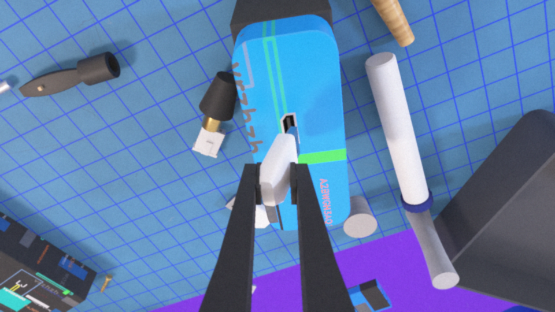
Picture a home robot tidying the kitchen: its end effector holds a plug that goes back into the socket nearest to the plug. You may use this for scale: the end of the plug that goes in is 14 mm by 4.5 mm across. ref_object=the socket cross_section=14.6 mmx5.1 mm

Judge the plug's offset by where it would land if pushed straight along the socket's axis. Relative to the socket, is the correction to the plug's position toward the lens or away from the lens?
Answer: Toward the lens

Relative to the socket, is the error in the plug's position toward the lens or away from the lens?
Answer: Away from the lens

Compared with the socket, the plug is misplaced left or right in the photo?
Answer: Right

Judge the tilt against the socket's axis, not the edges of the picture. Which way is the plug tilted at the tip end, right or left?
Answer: Right

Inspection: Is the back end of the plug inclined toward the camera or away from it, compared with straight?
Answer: The back end is inclined 2° away from the camera.

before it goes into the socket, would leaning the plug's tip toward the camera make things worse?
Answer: yes
